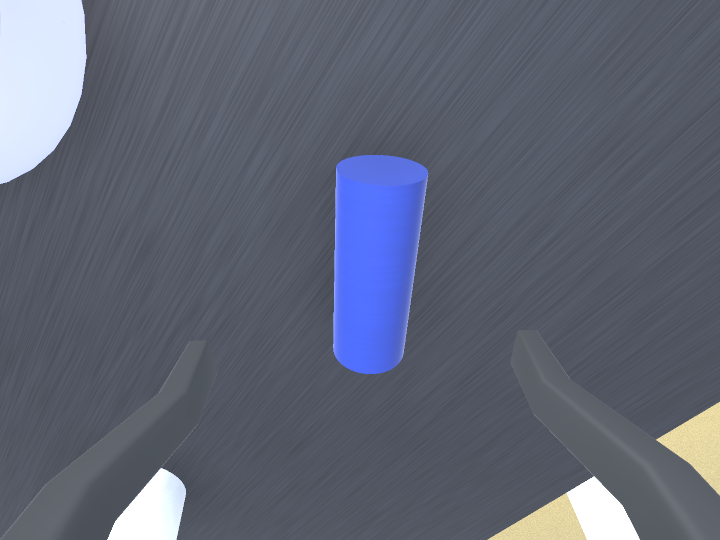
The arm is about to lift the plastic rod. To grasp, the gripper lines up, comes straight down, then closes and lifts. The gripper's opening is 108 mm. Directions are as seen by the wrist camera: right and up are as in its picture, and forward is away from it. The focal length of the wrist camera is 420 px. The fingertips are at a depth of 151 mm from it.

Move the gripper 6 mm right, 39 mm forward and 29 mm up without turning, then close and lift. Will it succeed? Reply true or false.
true

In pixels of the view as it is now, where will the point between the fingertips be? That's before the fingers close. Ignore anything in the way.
(375, 270)

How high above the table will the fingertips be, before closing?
19 mm
